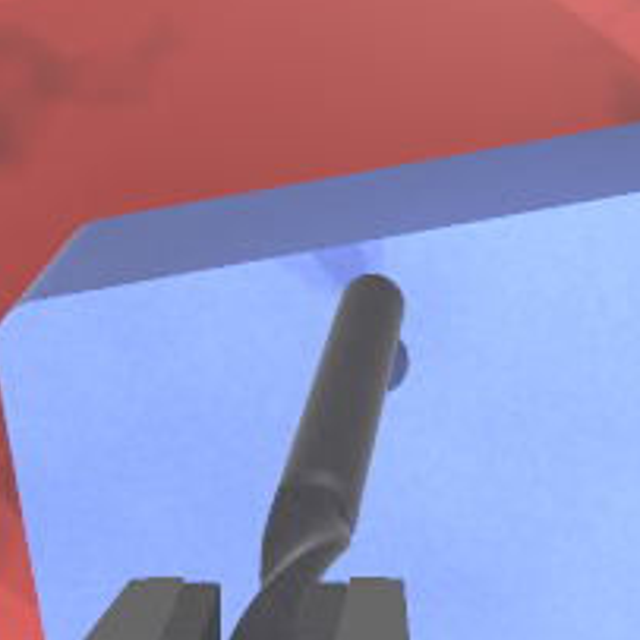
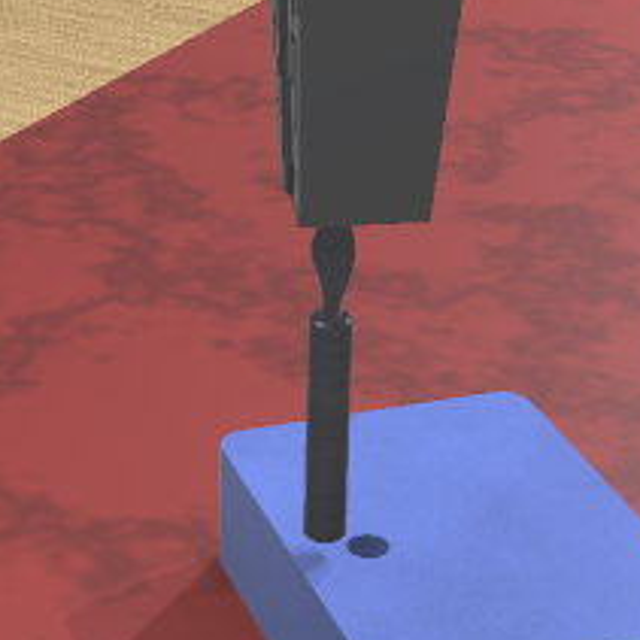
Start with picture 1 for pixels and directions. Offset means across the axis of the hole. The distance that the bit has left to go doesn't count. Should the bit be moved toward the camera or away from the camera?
away from the camera
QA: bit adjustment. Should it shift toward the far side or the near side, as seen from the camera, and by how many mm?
Far side, 6 mm
